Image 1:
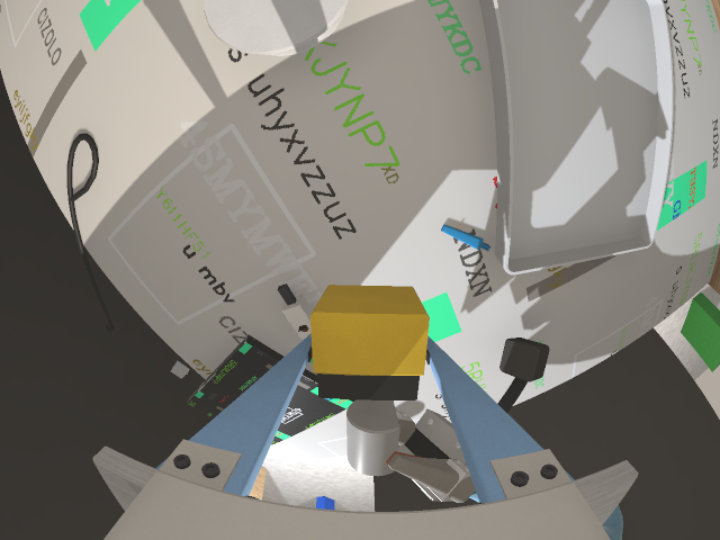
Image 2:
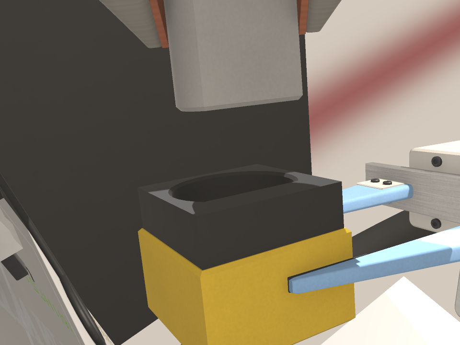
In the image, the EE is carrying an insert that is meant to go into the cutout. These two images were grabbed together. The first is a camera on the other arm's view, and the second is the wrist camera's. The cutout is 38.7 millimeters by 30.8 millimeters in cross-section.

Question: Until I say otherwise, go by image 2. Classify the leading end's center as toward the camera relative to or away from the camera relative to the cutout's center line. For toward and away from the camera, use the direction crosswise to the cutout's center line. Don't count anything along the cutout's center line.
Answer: Toward
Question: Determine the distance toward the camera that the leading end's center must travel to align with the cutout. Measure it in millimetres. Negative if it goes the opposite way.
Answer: -4.9
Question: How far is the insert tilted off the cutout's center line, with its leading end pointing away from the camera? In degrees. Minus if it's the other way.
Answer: 0.0
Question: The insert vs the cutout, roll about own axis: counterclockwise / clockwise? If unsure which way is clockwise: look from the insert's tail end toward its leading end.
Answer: Clockwise
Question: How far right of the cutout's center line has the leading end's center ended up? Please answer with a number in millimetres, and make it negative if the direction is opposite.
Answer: 4.2
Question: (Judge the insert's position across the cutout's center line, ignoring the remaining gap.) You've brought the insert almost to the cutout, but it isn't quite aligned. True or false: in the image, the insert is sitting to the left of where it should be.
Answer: False
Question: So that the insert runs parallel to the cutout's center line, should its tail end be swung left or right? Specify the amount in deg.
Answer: 0.0°
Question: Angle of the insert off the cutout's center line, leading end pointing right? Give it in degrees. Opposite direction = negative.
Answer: 0.0
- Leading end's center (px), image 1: (378, 411)
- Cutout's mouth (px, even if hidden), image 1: (368, 375)
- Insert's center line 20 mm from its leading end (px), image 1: (377, 435)
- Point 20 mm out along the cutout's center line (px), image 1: (367, 403)
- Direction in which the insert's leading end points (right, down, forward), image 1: [0.01, -0.98, -0.19]
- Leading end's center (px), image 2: (239, 104)
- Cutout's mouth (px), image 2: (233, 184)
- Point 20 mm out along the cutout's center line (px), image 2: (227, 120)
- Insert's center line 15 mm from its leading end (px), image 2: (234, 52)
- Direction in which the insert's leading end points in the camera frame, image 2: [0.09, 0.98, 0.19]
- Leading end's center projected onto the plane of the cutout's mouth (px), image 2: (246, 186)
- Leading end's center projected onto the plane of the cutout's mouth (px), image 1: (380, 376)
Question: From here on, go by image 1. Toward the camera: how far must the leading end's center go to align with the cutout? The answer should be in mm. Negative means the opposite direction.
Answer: -1.2
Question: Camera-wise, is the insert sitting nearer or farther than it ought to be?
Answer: nearer
